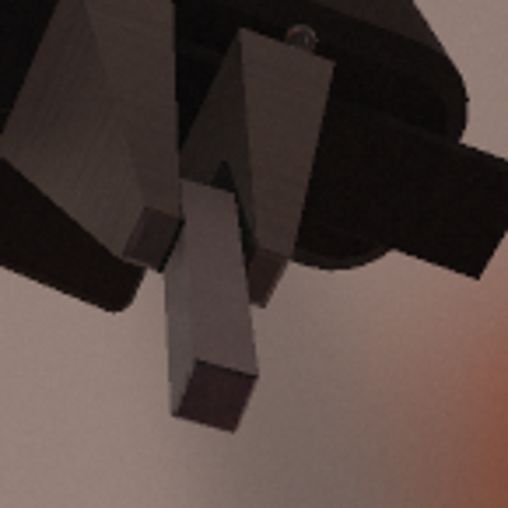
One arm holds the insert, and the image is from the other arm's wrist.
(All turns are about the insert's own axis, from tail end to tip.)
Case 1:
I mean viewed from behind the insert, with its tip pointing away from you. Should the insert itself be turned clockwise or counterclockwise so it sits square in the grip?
Counterclockwise
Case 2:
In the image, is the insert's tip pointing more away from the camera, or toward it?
Toward
